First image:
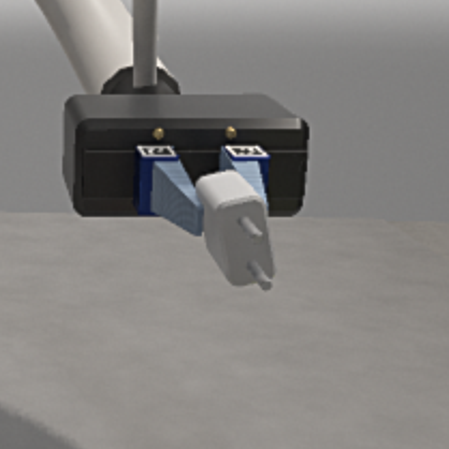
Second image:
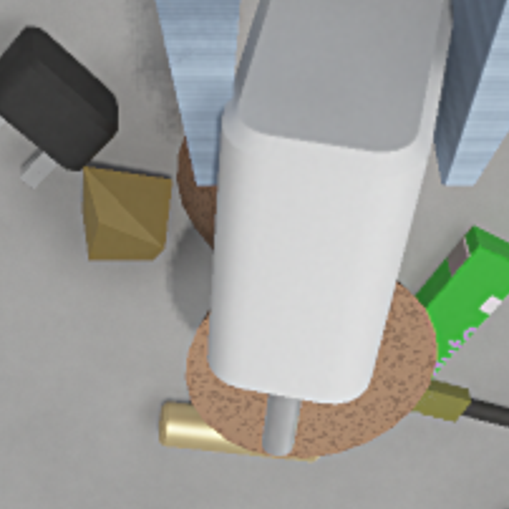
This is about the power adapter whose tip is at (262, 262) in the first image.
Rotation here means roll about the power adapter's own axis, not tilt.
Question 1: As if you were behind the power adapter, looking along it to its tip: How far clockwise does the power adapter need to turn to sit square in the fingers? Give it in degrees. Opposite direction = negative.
-13.5
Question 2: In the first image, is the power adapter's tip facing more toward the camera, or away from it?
toward
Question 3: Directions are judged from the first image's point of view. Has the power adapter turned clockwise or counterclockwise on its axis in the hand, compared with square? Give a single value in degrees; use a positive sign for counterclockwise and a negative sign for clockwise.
13.5
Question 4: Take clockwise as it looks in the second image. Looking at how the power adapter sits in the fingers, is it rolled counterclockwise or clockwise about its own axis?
clockwise
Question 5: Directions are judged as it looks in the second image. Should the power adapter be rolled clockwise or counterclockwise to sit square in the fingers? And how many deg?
counterclockwise, 13.5 degrees
